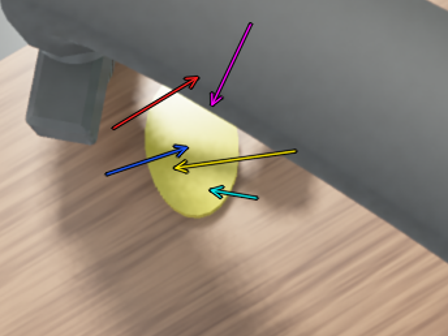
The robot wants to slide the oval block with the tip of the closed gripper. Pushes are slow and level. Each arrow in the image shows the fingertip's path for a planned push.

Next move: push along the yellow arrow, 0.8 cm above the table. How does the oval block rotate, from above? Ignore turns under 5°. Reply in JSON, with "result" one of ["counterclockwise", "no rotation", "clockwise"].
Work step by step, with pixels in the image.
The push goes from (295, 151) to (175, 168).
In the image, it goes mostly left.
The center of mass is at (192, 146).
The push's line passes below the center of mass.
Pushing left, below the center of mass, turns it clockwise.
Answer: {"result": "clockwise"}
